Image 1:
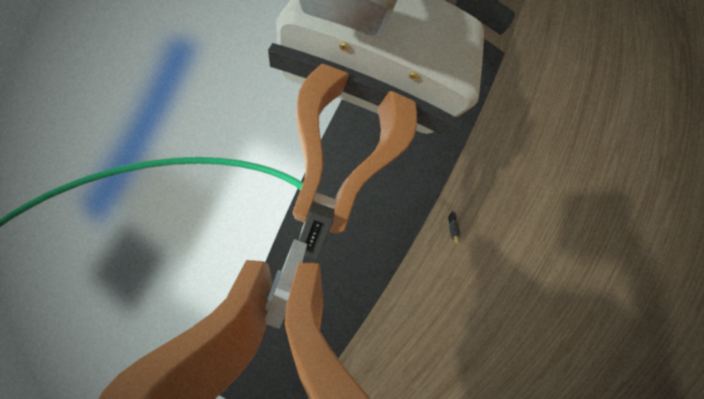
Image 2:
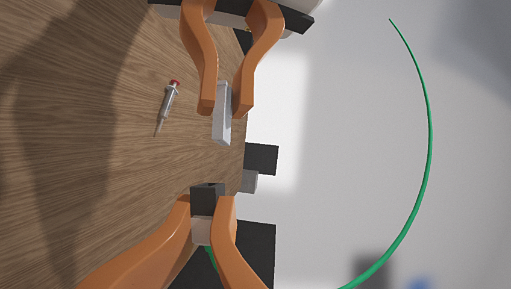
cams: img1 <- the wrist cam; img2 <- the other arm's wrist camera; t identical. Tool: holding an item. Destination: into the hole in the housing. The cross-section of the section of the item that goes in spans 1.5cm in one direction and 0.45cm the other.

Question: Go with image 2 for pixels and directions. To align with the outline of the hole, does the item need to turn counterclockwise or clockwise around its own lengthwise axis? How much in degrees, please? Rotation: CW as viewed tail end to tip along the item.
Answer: 2.7° counterclockwise
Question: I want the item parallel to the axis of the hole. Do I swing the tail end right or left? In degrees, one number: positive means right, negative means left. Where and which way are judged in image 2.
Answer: -1.2
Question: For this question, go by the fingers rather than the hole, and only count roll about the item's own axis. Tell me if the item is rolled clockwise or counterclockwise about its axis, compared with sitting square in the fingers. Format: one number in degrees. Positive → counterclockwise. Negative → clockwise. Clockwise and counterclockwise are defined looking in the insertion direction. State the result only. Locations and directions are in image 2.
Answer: -24.5
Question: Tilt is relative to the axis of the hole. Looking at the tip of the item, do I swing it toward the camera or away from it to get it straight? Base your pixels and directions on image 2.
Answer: Away
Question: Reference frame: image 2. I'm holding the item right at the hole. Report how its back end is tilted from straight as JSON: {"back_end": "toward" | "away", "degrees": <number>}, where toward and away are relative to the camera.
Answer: {"back_end": "away", "degrees": 3.1}
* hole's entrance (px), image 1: (313, 237)
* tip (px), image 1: (294, 257)
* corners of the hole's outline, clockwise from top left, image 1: (313, 219), (325, 223), (313, 253), (302, 250)
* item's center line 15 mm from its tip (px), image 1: (285, 286)
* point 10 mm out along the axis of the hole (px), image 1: (310, 250)
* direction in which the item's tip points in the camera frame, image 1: [0.01, -0.41, 0.91]
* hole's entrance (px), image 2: (209, 184)
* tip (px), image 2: (221, 142)
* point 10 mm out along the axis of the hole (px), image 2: (209, 160)
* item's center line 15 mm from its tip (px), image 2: (223, 109)
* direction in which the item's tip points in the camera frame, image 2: [-0.01, 0.98, -0.17]
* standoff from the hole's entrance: 17.6 mm
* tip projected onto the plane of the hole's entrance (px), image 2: (221, 184)
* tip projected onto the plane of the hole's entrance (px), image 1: (301, 233)
